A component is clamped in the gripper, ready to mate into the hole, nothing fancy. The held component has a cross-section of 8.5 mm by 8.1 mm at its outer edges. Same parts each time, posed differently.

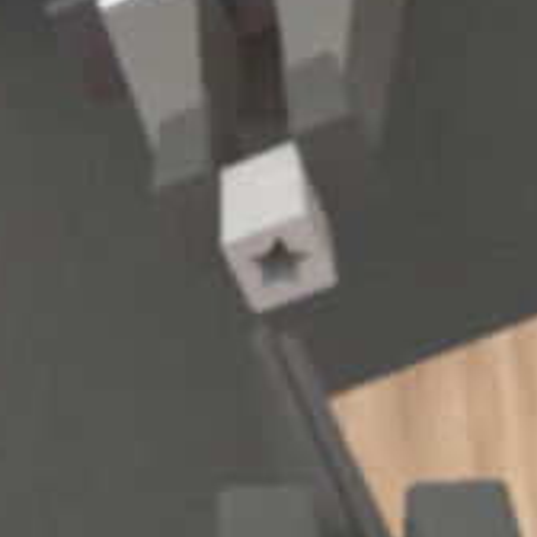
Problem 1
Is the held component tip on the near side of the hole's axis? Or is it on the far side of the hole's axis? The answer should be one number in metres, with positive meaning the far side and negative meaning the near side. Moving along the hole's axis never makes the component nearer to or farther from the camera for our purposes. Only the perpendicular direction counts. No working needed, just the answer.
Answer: -0.006
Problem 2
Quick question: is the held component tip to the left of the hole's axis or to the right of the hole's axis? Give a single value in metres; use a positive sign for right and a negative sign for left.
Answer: -0.003
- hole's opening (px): [279, 264]
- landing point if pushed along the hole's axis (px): [256, 232]
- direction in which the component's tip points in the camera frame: [-0.19, -0.56, 0.81]

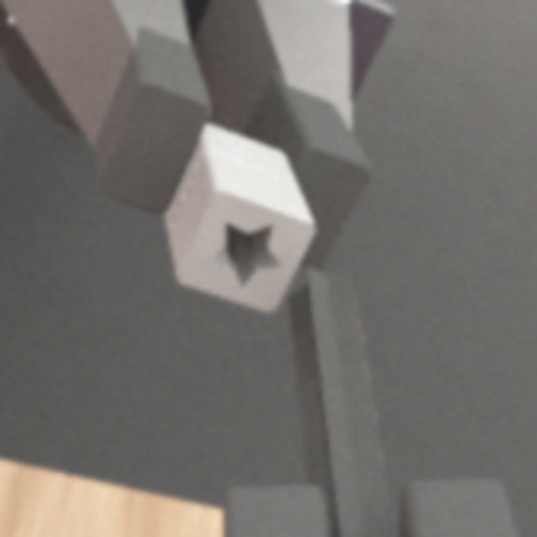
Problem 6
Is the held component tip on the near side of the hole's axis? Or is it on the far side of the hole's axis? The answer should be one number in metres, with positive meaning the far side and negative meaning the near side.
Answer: 0.007
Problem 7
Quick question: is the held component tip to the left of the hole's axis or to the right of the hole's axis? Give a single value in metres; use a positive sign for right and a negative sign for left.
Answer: 0.007
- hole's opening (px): [245, 253]
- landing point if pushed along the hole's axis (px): [320, 280]
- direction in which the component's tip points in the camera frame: [-0.03, -0.74, 0.67]

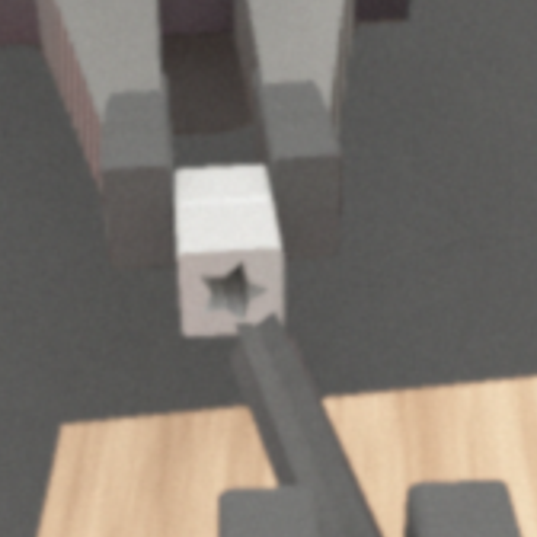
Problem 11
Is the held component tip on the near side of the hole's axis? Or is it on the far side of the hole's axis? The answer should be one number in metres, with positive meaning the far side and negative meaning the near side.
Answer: 0.001
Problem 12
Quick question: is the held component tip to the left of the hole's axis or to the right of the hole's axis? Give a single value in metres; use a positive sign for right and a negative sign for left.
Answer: 0.003
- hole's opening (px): [231, 292]
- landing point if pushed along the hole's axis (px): [254, 298]
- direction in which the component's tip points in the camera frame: [-0.19, -0.59, 0.78]

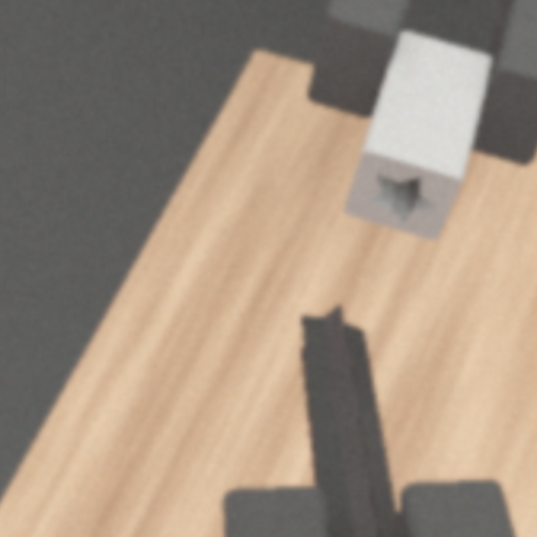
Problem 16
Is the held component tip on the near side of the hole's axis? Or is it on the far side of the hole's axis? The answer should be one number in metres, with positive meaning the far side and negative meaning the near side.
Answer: 0.004
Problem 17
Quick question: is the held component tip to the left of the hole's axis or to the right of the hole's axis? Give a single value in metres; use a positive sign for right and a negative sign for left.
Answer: -0.004
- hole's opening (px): [400, 197]
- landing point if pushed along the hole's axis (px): [367, 206]
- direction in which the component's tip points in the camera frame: [0.00, -0.62, 0.79]

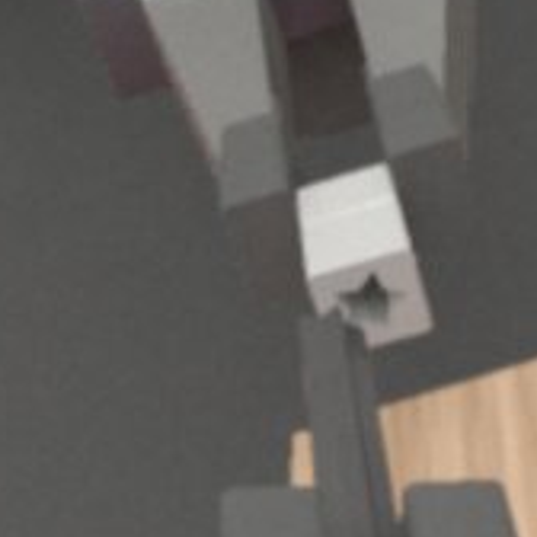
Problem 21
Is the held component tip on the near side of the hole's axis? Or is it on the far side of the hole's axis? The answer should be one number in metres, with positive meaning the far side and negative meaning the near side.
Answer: 0.000
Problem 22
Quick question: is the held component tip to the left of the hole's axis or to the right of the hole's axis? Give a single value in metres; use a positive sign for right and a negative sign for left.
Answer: -0.006
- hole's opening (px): [370, 303]
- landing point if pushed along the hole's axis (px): [325, 312]
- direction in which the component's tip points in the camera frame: [0.00, -0.62, 0.79]

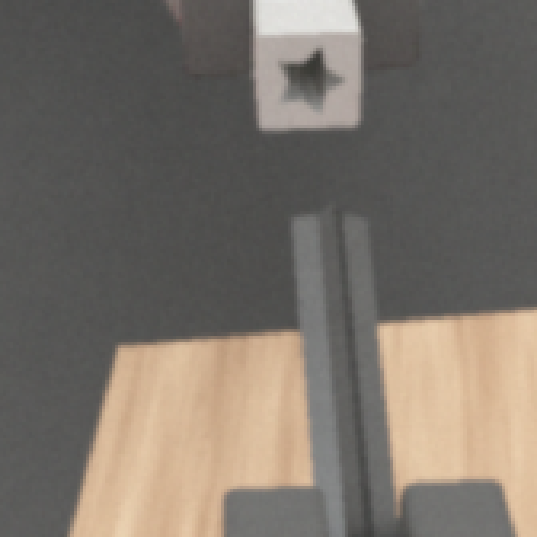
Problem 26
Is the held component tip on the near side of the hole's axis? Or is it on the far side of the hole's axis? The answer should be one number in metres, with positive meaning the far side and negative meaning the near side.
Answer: 0.005
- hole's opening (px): [309, 81]
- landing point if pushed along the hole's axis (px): [310, 119]
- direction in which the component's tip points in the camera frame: [-0.04, -0.90, 0.43]

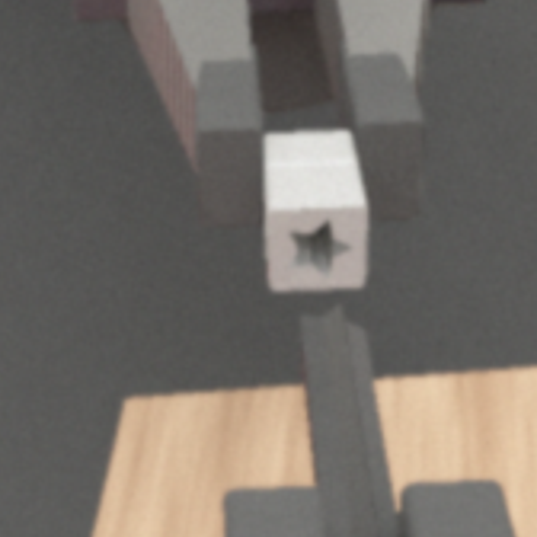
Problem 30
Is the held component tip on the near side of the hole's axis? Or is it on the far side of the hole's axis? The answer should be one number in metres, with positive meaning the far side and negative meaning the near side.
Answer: 0.000
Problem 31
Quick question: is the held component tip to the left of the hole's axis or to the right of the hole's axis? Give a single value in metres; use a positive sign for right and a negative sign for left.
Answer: 0.000
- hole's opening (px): [317, 249]
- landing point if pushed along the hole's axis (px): [317, 249]
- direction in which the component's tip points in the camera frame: [0.00, -0.62, 0.79]

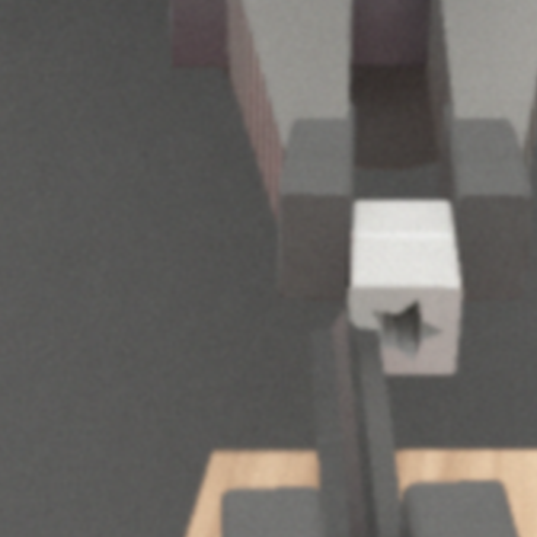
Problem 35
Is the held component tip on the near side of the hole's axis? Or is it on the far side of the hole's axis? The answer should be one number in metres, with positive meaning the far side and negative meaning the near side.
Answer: 0.001
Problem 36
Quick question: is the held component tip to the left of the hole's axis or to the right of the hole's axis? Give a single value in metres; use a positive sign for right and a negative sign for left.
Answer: -0.007
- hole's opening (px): [403, 331]
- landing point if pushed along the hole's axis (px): [344, 338]
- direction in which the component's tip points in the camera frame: [0.03, -0.59, 0.81]
